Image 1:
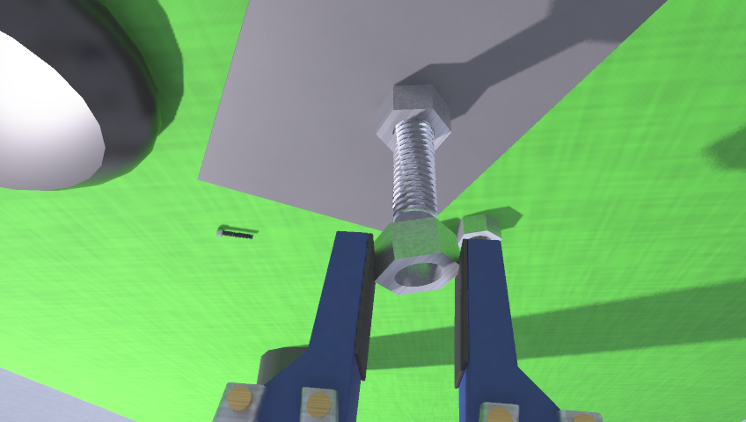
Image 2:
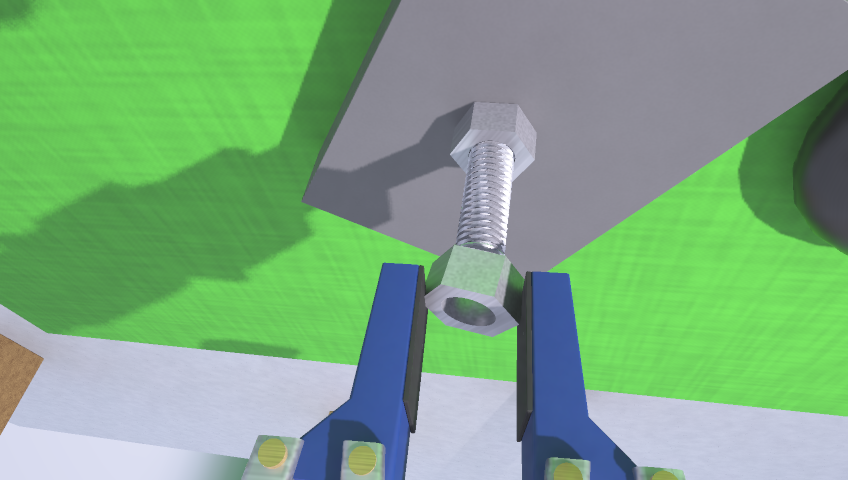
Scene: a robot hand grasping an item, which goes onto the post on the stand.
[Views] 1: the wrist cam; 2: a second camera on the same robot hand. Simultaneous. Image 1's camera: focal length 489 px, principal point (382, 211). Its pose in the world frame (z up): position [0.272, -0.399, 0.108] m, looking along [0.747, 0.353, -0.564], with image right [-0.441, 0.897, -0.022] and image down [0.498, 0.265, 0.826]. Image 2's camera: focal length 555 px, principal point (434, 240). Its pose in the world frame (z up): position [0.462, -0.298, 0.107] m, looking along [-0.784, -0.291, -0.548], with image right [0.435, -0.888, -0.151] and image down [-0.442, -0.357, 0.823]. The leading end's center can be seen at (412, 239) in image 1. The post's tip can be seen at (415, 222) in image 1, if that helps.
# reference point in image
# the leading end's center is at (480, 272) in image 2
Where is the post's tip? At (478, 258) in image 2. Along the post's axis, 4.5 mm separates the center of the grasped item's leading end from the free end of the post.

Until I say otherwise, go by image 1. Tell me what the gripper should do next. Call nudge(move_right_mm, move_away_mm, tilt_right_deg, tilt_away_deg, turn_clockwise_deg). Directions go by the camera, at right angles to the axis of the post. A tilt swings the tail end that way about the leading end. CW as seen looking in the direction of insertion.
nudge(0.8, -1.2, -8, 0, 0)
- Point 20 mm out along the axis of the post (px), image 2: (468, 338)
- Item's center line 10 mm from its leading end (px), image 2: (468, 311)
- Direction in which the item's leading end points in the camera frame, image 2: [0.29, -0.80, 0.52]
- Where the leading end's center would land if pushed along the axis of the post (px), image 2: (482, 255)
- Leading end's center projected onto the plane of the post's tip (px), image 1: (412, 225)

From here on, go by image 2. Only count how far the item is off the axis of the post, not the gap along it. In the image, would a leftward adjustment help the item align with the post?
Yes

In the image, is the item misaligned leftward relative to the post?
No
